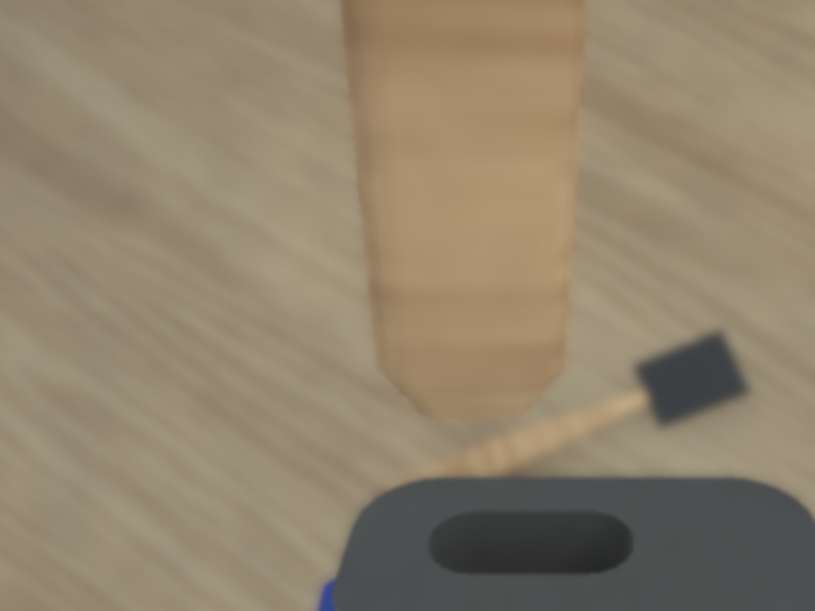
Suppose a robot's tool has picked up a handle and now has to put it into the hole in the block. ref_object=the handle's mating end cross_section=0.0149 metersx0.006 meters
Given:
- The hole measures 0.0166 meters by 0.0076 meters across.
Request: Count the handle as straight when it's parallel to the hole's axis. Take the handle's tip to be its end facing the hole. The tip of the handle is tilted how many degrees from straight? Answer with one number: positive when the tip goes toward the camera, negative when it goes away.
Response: +3°
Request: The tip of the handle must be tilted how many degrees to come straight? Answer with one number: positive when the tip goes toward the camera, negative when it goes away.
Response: -3°
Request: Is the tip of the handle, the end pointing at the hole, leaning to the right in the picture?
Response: No
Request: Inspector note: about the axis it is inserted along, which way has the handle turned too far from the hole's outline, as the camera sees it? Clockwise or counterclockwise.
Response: counterclockwise
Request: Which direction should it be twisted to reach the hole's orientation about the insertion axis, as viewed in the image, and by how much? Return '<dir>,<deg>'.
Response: clockwise,10
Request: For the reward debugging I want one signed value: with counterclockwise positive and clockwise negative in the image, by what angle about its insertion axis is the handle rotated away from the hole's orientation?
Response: 10°
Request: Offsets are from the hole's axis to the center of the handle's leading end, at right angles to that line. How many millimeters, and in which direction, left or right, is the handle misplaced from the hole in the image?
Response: 3.7 mm, left
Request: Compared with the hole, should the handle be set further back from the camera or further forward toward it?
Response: Further forward
